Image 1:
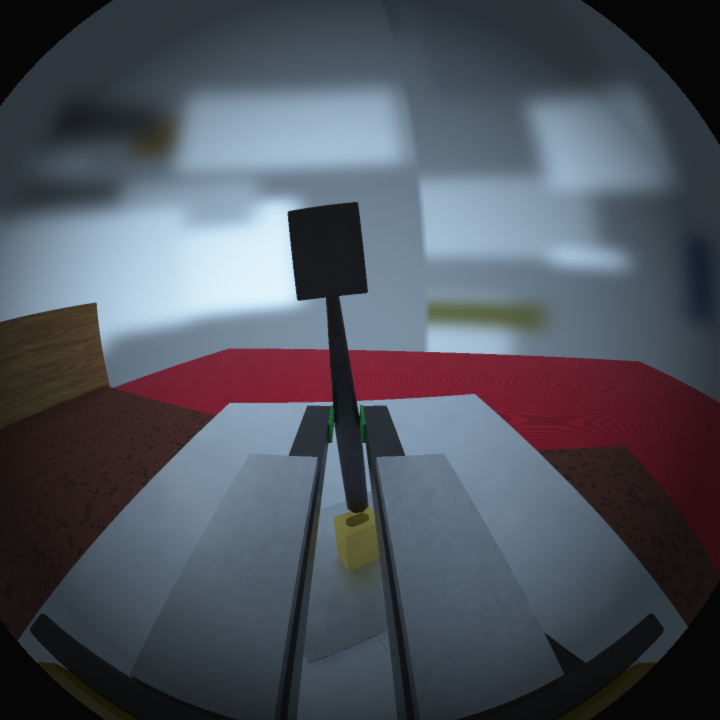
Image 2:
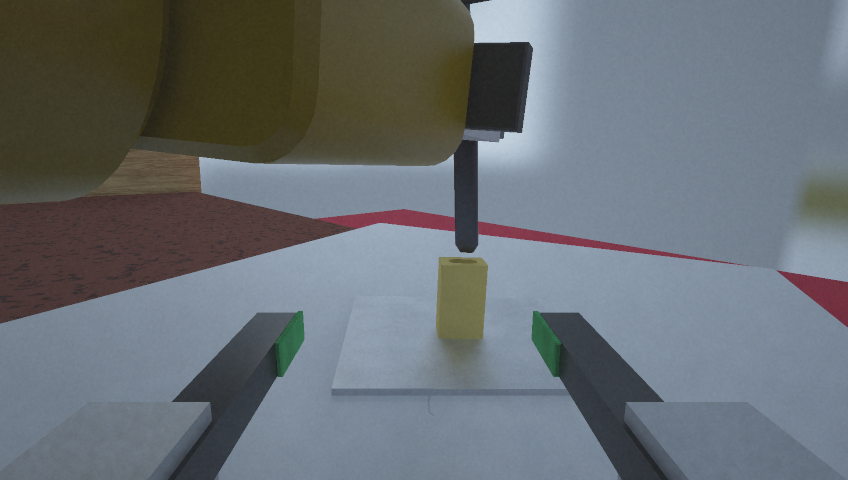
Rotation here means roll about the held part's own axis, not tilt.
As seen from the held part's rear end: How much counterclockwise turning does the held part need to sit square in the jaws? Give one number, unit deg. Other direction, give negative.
1
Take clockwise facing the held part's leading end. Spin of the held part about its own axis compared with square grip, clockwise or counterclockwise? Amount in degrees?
Counterclockwise, 1°
